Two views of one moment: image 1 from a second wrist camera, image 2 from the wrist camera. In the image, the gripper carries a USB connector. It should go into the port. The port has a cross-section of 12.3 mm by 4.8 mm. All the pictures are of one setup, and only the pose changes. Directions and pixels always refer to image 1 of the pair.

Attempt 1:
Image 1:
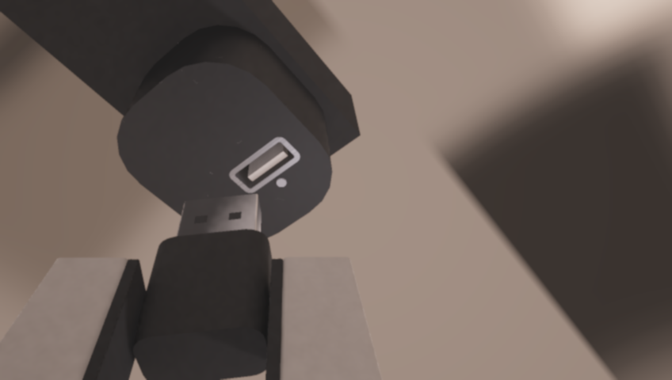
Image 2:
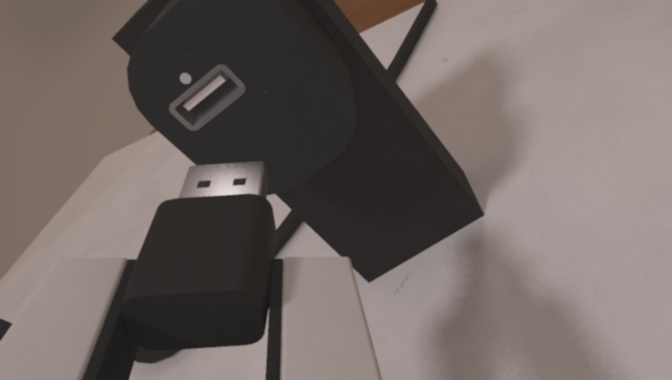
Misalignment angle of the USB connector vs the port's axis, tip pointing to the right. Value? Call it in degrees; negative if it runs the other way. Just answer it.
-1

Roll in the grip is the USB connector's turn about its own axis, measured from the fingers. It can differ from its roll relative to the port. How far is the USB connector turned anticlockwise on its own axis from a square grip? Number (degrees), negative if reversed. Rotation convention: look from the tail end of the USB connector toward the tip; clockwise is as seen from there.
6

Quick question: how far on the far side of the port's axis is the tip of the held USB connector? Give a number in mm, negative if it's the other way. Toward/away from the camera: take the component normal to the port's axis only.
-3.4

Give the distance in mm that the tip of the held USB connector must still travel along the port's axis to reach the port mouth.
19.2 mm

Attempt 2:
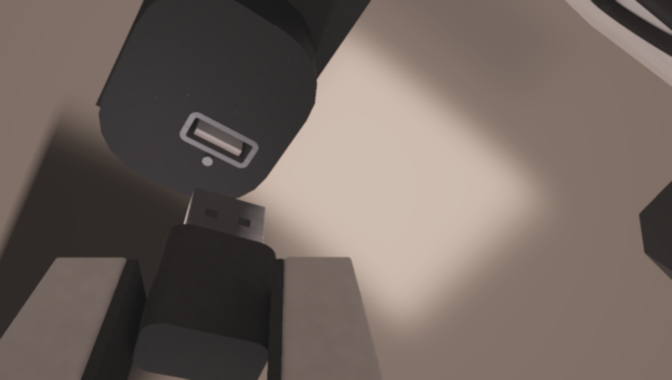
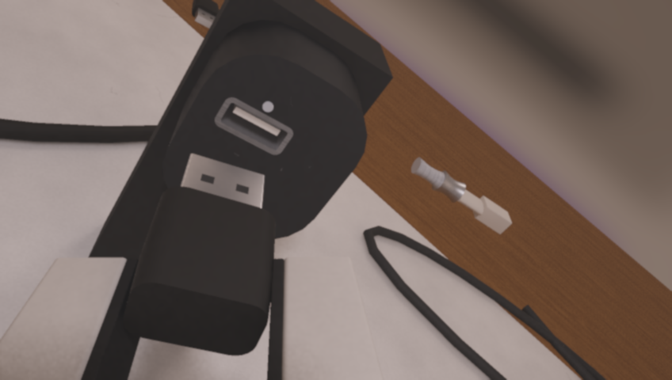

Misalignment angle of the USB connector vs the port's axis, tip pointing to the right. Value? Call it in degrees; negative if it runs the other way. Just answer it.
0

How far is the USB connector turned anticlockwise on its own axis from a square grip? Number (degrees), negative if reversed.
-20

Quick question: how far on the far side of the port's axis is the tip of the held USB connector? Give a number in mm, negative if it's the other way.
0.8

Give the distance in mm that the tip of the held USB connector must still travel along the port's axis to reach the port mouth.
19.1 mm
